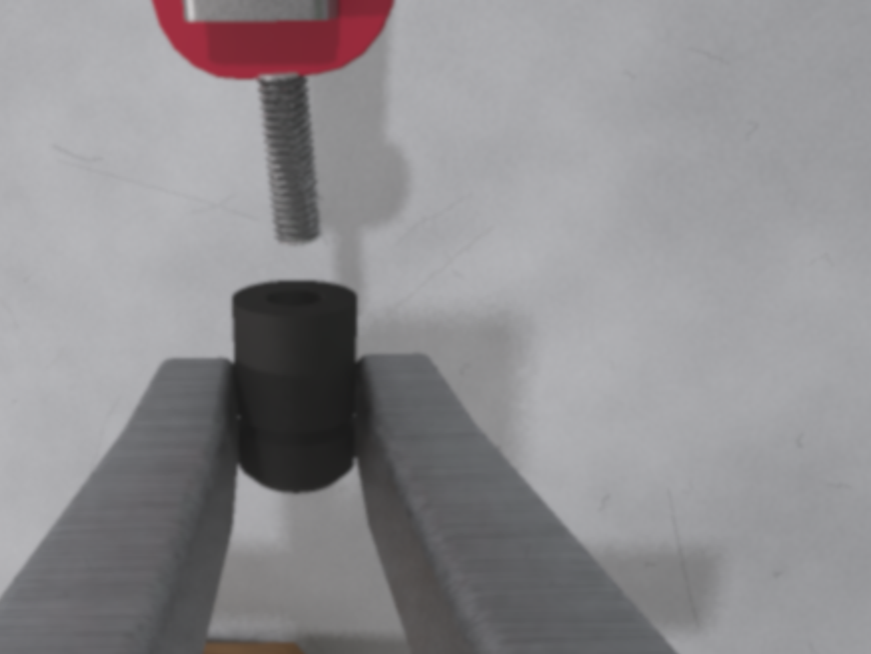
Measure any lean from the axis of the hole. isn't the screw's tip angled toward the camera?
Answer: no
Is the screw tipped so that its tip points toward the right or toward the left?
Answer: Its tip points toward the right.
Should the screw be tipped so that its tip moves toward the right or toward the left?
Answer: Its tip should move toward the left.
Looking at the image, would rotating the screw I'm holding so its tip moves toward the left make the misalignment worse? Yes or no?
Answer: No
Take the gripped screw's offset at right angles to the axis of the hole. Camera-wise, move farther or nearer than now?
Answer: Nearer
